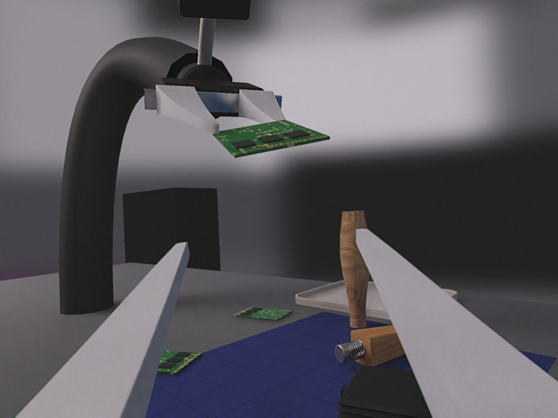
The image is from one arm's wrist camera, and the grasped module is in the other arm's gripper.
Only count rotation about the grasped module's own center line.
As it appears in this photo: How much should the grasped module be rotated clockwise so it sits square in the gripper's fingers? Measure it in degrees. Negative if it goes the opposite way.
11.1
